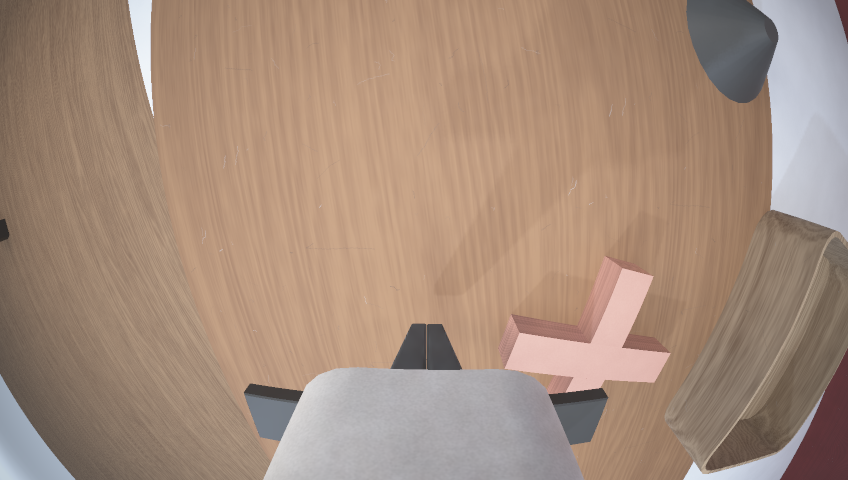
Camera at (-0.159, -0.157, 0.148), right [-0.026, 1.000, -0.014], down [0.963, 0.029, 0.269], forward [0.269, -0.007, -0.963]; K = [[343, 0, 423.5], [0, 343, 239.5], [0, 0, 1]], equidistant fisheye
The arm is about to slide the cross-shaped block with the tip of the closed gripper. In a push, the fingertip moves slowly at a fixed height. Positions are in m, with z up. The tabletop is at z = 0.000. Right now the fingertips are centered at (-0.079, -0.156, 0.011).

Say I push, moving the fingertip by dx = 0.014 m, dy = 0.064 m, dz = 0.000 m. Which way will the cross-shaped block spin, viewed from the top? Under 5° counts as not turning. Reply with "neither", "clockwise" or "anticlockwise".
neither

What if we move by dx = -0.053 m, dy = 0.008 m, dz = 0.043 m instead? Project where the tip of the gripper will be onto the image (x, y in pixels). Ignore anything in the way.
(459, 243)

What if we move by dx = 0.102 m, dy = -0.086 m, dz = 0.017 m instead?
(282, 469)
